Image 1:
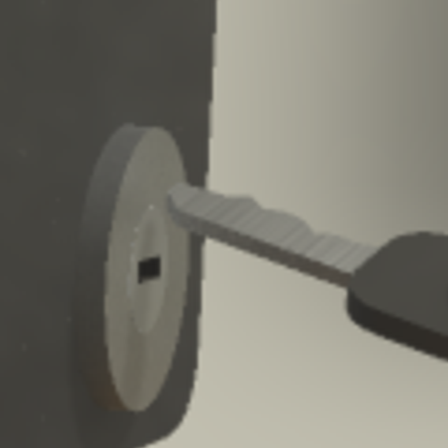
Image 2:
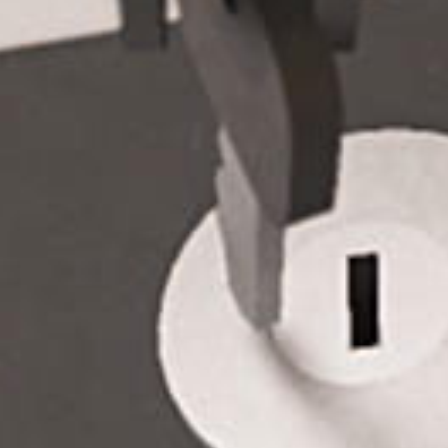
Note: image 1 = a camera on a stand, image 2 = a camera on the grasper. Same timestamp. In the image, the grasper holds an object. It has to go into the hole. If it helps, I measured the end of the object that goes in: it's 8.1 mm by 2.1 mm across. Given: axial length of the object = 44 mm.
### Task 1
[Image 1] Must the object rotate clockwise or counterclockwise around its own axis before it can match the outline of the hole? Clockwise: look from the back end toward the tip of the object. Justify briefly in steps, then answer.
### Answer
Across its tip, its midline runs from (171, 203) to (173, 186)
Matched to the hole, that would run from (169, 204) to (174, 186)
So it's rolled about 21° counterclockwise
Final answer: clockwise
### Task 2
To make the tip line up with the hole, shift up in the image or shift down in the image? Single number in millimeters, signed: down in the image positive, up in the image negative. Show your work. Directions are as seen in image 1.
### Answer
Tip at (172, 195), hole at (148, 269)
Gap along the axis ≈ 2.1 mm
Pushed straight in, it lands at (153, 193)
Its miss has a component of 75.6 px up in the image
Scale that way ≈ 9.13 px/mm
Offset = 75.6 / 9.13 = 8.3 mm
Final answer: 8.3
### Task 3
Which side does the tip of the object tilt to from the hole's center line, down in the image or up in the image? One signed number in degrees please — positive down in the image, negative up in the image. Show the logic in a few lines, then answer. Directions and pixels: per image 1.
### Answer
Tip at (172, 195)
30 mm back along its center line: (415, 284)
If it were straight, that would be at (439, 213)
The difference has a component of 73.1 px down in the image
At about 9.27 px/mm, that's 73.1 / 9.27 = 7.9 mm
Its back end leans asin(7.9 / 30) = 15° that way, so its tip points up in the image
Final answer: -15
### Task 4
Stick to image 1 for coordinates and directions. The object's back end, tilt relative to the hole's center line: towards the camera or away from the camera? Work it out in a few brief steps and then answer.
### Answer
If it were straight, the object would be seen about 74° from end-on
It's seen about 67° from end-on
Its back end leans 74 - 67 = 7° towards the camera, so its tip points away from the camera
Final answer: towards
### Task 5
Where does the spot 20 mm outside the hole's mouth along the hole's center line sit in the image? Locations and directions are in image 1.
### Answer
(326, 282)
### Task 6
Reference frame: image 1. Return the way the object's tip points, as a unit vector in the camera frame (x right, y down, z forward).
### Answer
[-0.91, -0.31, 0.27]
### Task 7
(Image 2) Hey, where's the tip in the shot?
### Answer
(247, 296)
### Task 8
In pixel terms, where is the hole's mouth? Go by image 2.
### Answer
(363, 300)
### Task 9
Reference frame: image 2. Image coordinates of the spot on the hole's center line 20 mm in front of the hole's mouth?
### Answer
(302, 132)
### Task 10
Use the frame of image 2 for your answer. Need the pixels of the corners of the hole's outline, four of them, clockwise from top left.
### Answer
(346, 255), (379, 250), (381, 347), (347, 352)
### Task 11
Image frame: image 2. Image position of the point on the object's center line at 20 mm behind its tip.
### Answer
(248, 160)
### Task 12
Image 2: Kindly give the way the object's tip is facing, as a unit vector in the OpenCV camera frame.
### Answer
[0.00, 0.37, 0.93]
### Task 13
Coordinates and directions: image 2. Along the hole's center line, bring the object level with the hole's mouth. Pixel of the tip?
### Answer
(254, 312)
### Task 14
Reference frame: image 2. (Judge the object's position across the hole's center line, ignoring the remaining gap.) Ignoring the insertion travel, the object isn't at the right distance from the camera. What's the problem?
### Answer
It's too far from the camera.
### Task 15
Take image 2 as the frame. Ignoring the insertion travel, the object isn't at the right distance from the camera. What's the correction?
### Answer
Bring it closer to the camera.
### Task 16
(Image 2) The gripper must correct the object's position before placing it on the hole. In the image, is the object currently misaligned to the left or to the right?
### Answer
To the left
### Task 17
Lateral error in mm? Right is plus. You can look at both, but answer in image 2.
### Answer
-7.8 mm
